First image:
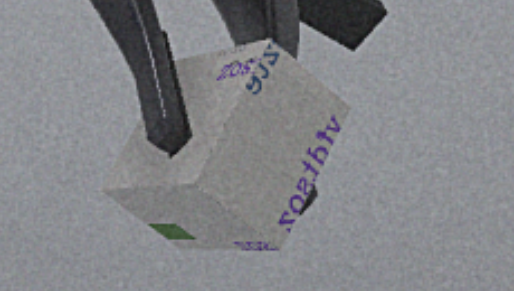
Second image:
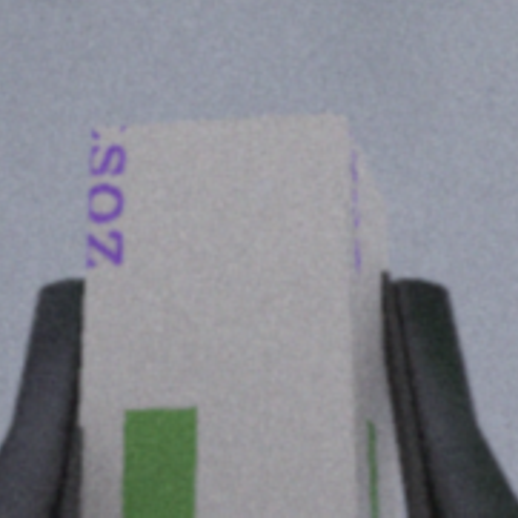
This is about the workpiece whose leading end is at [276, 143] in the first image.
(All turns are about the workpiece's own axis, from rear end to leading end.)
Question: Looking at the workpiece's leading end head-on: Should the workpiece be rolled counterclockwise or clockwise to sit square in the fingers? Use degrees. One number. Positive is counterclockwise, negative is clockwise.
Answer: 11
